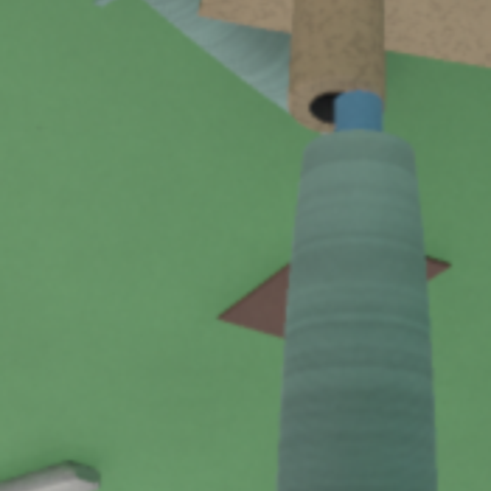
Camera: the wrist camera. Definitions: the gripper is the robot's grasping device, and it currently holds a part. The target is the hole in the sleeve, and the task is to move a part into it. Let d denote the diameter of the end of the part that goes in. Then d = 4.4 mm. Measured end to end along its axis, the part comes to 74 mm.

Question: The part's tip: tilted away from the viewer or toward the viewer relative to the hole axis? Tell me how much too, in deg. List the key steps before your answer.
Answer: If it were straight, the part would be seen about 52° from end-on
It's seen about 61° from end-on
Its rear end leans 61 - 52 = 9° away from the viewer, so its tip points toward the viewer
Final answer: Toward, 9°
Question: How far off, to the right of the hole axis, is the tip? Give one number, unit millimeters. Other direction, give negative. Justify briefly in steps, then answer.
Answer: Tip at (359, 101), hole at (336, 108)
Gap along the axis ≈ 2.0 mm
Pushed straight in, it lands at (359, 84)
Its miss has a component of 22.1 px to the right
Scale that way ≈ 10.7 px/mm
Offset = 22.1 / 10.7 = 2.1 mm
Final answer: 2.1
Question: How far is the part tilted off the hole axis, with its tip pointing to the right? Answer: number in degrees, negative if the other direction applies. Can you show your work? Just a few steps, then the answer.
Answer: Tip at (359, 101)
30 mm back along its center line: (357, 429)
If it were straight, that would be at (358, 413)
The difference has a component of 0.5 px to the left
At about 13.05 px/mm, that's 0.5 / 13.05 = 0.0 mm
Its rear end leans asin(0.0 / 30) = 0° that way
Final answer: 0
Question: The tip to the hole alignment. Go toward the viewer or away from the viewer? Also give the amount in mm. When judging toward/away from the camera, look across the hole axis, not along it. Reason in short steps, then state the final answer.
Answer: Tip at (359, 101), hole at (336, 108)
Gap along the axis ≈ 2.0 mm
Pushed straight in, it lands at (359, 84)
Its miss has a component of 24.5 px toward the viewer
Scale that way ≈ 6.53 px/mm
Offset = 24.5 / 6.53 = 3.8 mm
Final answer: Away, 3.8 mm
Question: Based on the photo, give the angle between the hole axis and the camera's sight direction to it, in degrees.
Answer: 53°
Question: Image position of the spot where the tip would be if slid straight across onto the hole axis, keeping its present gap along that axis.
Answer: (336, 125)
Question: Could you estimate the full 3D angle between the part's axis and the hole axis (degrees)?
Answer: 9°
